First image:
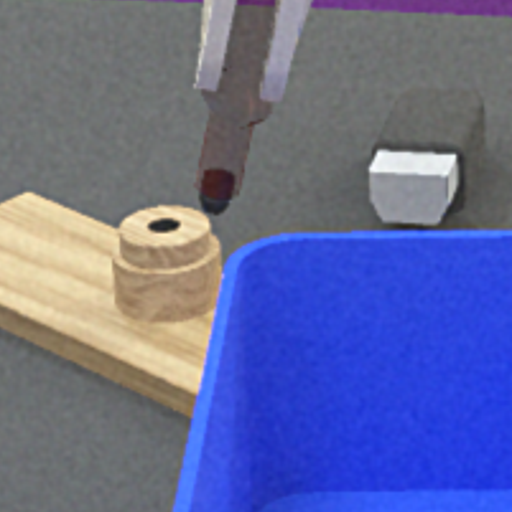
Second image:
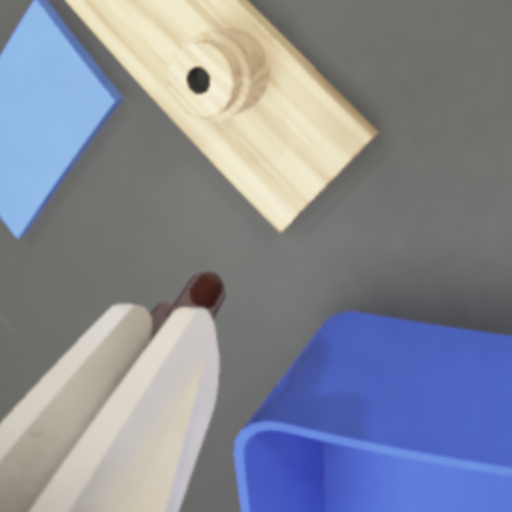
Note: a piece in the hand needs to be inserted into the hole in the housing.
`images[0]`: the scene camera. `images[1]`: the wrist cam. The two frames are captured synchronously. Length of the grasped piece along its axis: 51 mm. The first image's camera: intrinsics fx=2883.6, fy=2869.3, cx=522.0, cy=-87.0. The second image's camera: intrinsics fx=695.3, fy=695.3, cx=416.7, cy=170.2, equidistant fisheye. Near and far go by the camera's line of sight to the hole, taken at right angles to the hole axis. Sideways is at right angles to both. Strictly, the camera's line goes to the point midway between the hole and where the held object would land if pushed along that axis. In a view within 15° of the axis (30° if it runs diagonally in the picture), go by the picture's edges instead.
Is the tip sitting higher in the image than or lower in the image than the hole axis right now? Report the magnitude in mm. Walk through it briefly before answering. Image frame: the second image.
Tip at [212, 280], hole at [198, 80]
Gap along the axis ≈ 25.3 mm
Pushed straight in, it lands at [257, 243]
Its miss has a component of 171.5 px toward the bottom of the picture
Scale that way ≈ 3.75 px/mm
Offset = 171.5 / 3.75 = 45.7 mm
=> lower, 45.7 mm
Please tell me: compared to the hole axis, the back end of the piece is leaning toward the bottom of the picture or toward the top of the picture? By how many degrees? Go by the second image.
down, 7 degrees
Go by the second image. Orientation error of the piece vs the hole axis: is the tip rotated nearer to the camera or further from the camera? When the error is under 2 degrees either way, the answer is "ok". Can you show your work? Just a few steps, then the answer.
Tip at [212, 280]
10 mm back along its center line: [200, 300]
If it were straight, that would be at [191, 298]
The difference has a component of 6.4 px nearer to the camera
At about 3.27 px/mm, that's 6.4 / 3.27 = 2.0 mm
Its back end leans asin(2.0 / 10) = 12° that way, so its tip points further from the camera
=> further
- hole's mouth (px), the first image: [164, 225]
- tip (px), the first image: [212, 209]
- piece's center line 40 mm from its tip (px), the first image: [248, 38]
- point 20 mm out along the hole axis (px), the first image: [159, 145]
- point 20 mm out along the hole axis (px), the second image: [155, 93]
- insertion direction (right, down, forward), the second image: [0.23, -0.27, 0.93]
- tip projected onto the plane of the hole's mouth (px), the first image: [219, 316]
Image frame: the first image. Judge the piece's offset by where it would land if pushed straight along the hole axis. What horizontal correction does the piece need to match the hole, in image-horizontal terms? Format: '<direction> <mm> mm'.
left 10.7 mm
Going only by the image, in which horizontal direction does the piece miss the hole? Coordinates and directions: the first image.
Rightward
